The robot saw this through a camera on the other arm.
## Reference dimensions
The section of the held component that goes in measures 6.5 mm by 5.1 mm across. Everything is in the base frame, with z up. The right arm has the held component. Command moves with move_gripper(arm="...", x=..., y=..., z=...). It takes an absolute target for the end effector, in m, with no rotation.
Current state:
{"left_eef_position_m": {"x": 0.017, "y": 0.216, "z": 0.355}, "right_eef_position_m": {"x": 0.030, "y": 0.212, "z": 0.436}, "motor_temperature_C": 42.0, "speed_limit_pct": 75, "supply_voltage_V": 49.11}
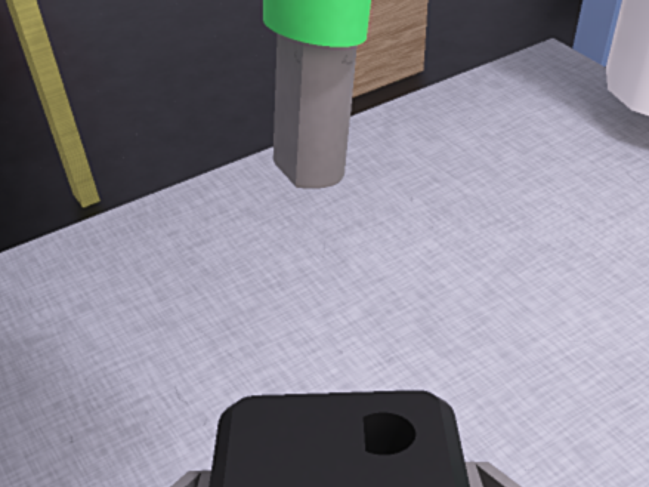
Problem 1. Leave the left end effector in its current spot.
move_gripper(arm="left", x=0.017, y=0.216, z=0.355)
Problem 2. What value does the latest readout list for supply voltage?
49.11 V
